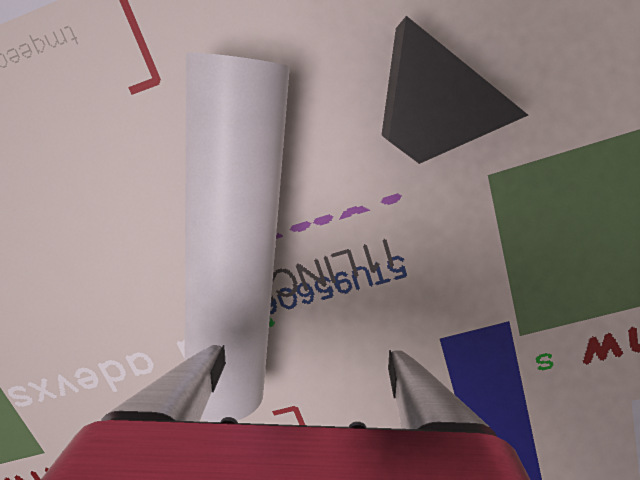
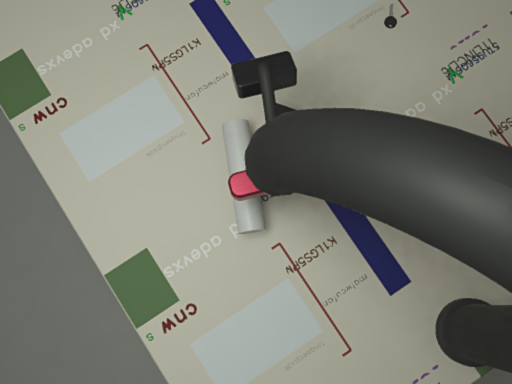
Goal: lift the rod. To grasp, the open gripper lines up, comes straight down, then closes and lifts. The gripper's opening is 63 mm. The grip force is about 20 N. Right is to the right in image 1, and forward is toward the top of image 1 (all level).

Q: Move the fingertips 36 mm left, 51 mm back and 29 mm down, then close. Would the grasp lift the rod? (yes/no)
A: no
